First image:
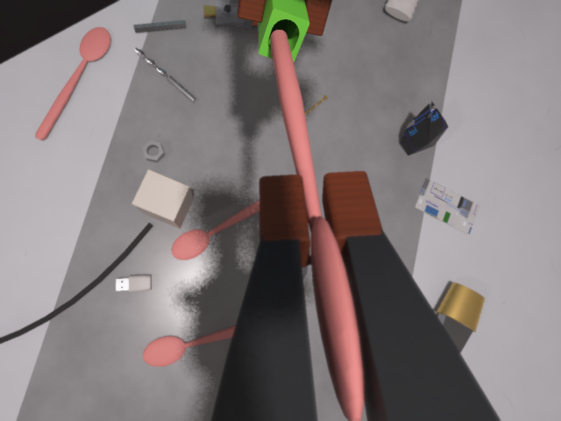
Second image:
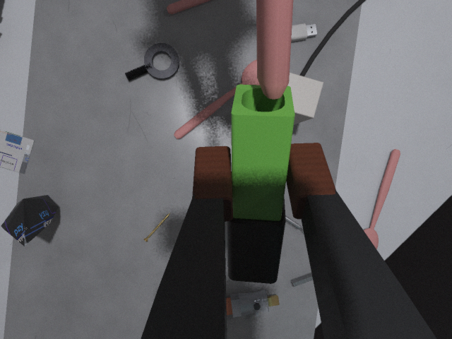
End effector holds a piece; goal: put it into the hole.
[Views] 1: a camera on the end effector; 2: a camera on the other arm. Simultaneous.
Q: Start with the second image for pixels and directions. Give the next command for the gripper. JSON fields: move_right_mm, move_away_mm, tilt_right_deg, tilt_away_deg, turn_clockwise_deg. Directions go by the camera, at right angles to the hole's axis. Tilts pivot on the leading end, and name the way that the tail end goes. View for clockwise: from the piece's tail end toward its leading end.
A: {"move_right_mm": -2.3, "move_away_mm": -0.2, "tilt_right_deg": 3, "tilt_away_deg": 0, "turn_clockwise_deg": 22}
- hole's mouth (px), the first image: (283, 38)
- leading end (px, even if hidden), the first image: (278, 38)
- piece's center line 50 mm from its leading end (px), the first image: (292, 110)
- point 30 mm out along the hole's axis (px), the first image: (287, 76)
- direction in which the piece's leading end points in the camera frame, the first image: [-0.10, -0.75, 0.65]
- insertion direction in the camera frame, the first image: [-0.04, -0.74, 0.67]
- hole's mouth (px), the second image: (263, 99)
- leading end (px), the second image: (272, 94)
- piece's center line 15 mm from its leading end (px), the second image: (273, 34)
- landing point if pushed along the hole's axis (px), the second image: (272, 99)
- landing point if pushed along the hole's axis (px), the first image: (278, 36)

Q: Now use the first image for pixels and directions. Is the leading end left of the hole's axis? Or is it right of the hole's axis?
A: left

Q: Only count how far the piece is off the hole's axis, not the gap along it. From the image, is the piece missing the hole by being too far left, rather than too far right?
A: Yes
